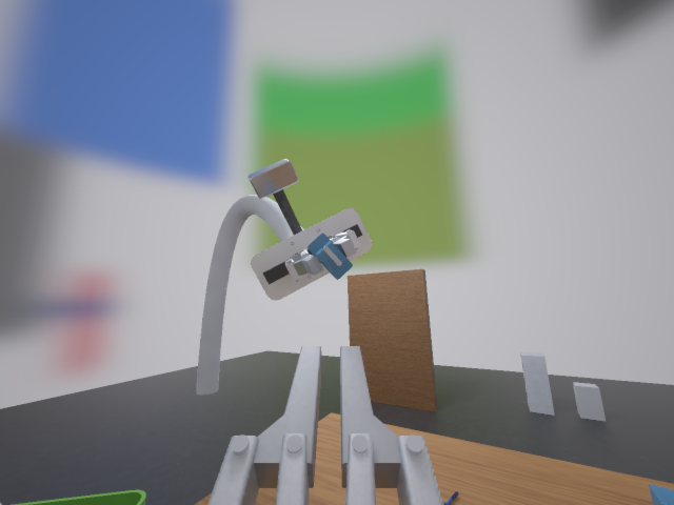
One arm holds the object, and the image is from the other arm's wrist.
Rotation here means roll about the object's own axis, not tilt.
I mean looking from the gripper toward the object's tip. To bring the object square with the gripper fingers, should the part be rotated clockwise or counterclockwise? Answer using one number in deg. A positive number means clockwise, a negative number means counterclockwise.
-15
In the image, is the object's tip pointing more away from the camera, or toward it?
Toward
